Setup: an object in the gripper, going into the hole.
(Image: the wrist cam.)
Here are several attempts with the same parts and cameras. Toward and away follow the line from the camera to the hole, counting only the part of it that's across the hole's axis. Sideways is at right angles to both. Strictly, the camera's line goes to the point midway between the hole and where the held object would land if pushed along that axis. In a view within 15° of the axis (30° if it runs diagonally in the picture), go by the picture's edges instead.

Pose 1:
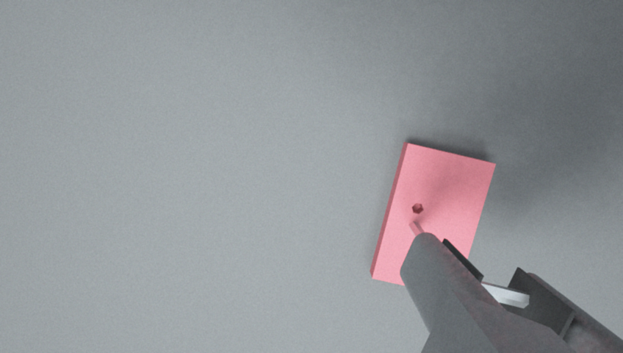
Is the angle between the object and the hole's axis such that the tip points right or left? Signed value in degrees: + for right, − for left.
3

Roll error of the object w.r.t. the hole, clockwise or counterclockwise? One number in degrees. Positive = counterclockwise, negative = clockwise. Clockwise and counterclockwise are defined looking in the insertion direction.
0

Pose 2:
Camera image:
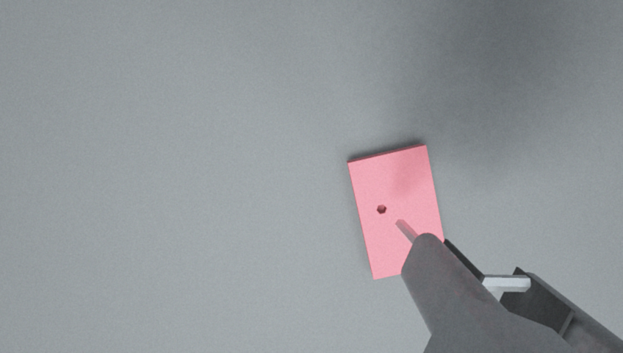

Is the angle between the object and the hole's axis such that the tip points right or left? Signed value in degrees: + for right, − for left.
-3

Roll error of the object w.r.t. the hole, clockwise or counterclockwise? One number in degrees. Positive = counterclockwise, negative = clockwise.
-16

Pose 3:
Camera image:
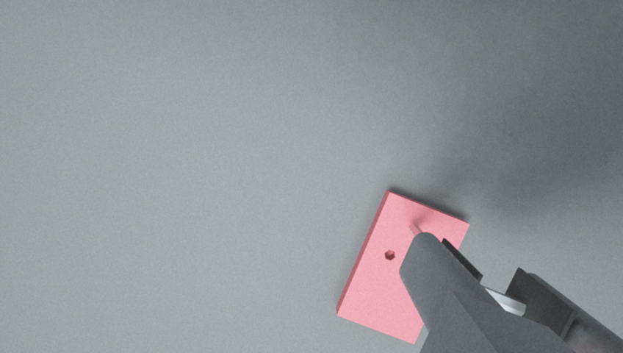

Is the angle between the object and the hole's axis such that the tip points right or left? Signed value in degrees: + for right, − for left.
3

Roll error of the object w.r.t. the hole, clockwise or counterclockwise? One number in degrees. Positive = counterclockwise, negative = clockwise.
0

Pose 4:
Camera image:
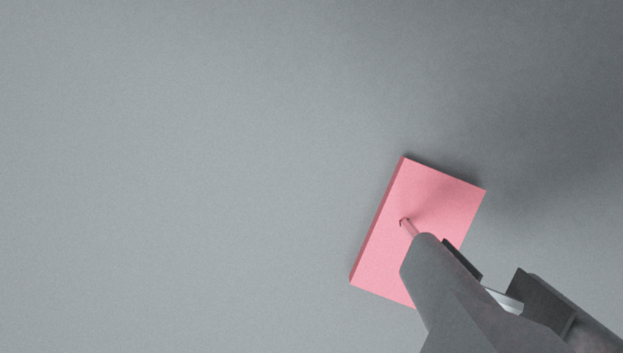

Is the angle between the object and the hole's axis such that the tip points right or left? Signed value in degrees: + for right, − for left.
0

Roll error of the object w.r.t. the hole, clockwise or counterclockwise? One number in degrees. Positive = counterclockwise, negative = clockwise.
0

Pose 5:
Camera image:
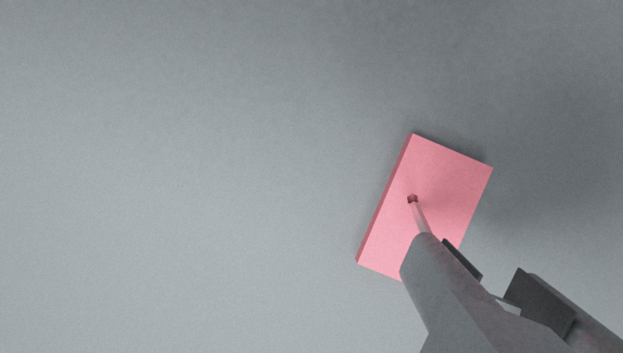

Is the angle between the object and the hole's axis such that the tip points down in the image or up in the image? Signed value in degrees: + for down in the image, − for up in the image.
-15

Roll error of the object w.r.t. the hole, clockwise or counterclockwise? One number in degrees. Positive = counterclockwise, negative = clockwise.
1

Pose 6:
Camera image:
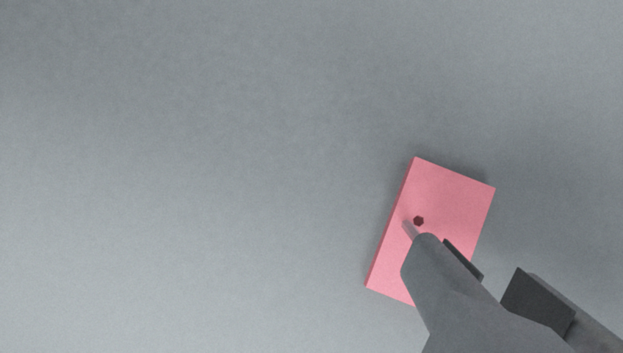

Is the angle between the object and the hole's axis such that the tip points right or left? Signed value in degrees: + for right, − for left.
1

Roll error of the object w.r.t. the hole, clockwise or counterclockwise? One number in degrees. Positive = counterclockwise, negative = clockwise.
-13

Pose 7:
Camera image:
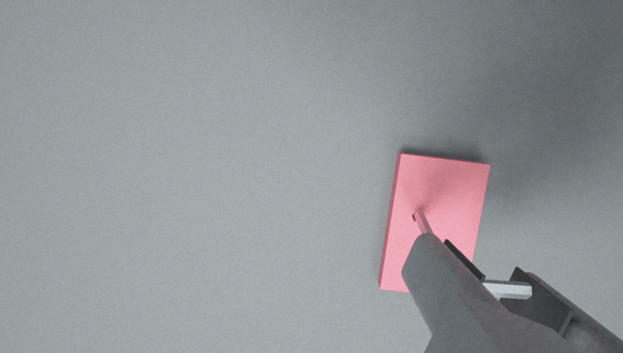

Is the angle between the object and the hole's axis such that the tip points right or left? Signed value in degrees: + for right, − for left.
5

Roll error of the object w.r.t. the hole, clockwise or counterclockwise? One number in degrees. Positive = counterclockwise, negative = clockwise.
5

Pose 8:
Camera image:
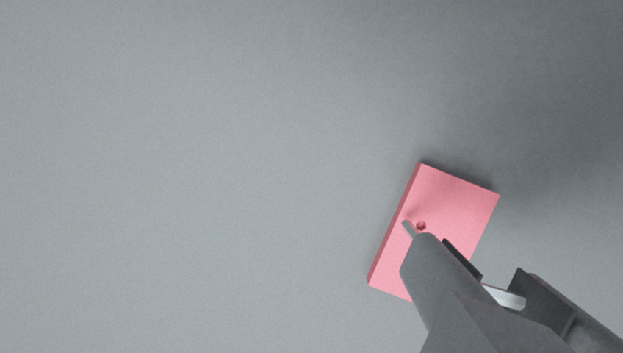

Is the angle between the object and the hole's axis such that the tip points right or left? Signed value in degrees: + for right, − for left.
0

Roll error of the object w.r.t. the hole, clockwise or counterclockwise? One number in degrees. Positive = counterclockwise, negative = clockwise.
4
